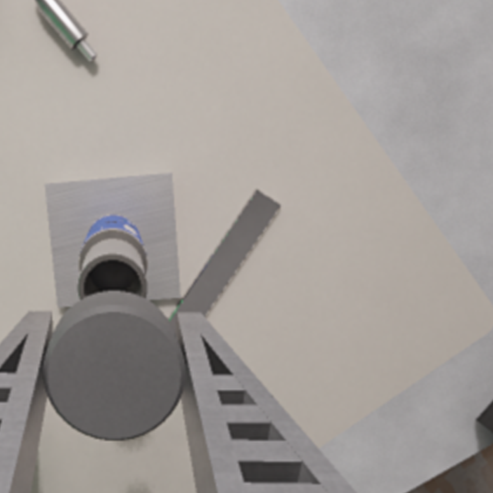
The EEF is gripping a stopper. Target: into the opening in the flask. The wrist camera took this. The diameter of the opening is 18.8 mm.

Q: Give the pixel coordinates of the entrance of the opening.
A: (112, 288)
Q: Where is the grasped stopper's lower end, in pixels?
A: (114, 321)
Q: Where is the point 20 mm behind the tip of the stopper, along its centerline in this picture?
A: (114, 353)
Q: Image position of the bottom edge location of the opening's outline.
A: (112, 316)
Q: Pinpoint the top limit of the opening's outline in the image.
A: (112, 259)
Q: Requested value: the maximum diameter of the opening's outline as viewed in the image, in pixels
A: 58
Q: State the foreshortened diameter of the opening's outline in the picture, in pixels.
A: 57
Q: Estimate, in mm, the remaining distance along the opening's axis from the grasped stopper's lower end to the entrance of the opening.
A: Hard to tell from nearly end-on: probably 29 to 46 mm. A look from the side would help.
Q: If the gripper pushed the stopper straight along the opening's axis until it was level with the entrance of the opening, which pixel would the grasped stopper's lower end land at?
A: (114, 281)
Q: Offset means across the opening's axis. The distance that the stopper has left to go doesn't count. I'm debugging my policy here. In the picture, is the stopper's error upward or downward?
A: Upward
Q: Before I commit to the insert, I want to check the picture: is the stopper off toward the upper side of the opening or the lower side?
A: It's off toward the upper side in the picture.
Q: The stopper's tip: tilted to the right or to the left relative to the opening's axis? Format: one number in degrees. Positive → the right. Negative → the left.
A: 0
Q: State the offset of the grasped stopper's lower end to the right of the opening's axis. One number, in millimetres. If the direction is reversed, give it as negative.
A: 1
